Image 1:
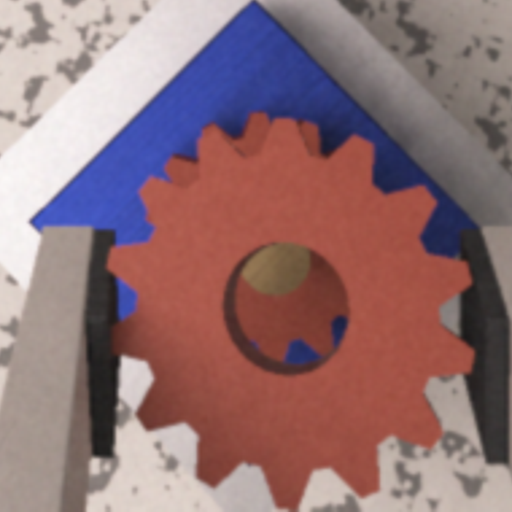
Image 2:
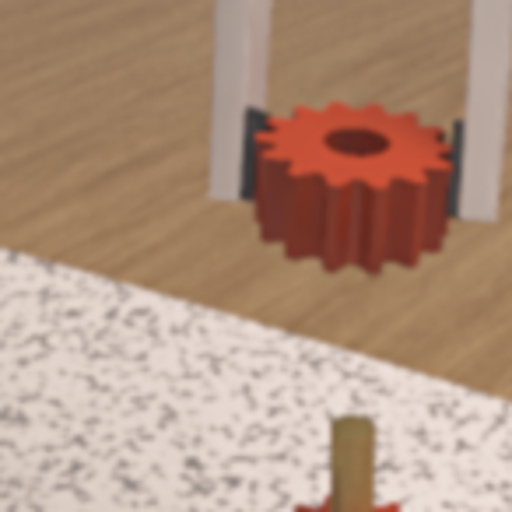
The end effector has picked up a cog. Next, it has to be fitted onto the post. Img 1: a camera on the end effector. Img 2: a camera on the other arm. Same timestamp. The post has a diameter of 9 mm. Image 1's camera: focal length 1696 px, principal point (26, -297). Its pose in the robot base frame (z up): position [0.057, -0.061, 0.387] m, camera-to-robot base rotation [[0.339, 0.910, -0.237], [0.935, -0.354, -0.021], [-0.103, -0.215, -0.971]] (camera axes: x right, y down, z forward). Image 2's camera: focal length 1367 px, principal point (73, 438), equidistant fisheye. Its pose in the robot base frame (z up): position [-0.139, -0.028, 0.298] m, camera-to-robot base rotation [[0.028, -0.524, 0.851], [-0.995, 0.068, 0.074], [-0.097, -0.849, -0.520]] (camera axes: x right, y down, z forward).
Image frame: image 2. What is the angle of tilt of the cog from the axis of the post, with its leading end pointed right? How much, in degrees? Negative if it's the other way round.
-4

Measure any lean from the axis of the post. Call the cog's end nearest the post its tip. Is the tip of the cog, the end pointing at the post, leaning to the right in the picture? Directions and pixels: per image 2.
No

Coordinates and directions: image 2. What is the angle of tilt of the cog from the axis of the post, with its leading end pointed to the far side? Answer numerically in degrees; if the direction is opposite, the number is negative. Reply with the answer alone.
6
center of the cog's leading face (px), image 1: (292, 302)
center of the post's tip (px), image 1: (274, 257)
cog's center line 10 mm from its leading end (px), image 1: (288, 305)
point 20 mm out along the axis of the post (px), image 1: (280, 275)
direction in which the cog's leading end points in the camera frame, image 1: [0.19, 0.30, 0.94]
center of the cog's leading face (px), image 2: (351, 225)
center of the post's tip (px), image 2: (352, 426)
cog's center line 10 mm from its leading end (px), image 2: (354, 174)
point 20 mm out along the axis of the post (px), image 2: (353, 332)
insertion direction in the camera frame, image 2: [0.10, 0.85, 0.52]
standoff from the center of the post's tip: 41.0 mm
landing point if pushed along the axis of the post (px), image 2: (351, 425)
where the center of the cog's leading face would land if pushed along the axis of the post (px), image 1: (276, 260)
